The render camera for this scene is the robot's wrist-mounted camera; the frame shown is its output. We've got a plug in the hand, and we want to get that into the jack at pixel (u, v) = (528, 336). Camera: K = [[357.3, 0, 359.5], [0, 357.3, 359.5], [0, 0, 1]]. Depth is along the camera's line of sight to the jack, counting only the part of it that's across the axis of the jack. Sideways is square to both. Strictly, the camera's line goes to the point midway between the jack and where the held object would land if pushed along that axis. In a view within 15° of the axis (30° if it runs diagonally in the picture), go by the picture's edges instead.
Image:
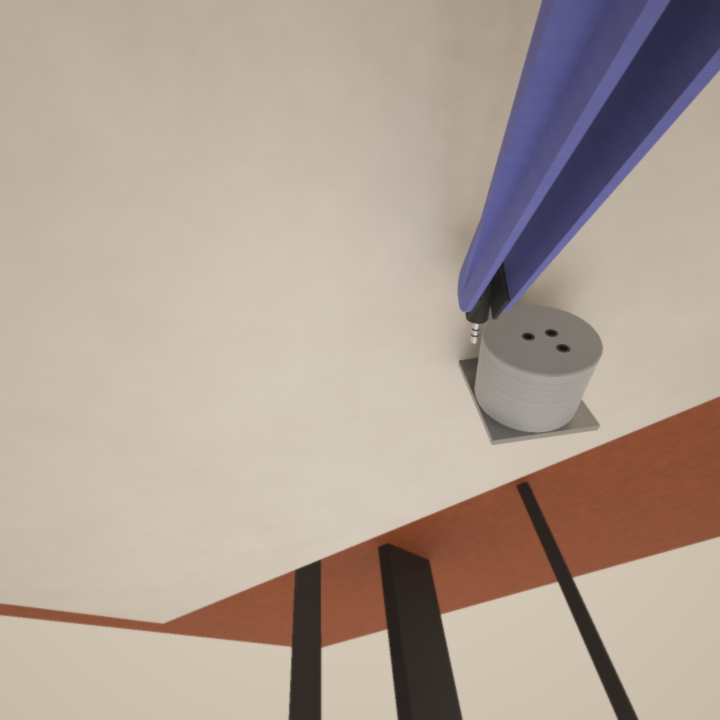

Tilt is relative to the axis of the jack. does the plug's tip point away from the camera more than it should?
no

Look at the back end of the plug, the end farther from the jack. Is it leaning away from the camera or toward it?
Away

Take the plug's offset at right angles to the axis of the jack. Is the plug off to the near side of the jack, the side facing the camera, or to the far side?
near

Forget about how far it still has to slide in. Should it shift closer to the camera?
No

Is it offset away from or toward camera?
Toward

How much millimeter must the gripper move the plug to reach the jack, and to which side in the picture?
24.3 mm to the right

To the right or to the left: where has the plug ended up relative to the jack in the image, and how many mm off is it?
To the left, 24.3 mm
